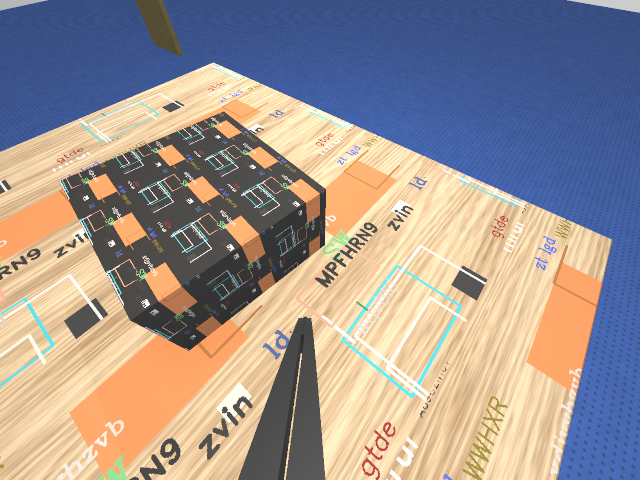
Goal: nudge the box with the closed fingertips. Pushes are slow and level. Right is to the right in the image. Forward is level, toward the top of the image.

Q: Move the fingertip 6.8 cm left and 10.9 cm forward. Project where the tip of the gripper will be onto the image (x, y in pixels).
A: (228, 194)

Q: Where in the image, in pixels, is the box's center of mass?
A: (208, 217)

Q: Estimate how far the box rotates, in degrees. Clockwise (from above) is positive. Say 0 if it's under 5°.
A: -12
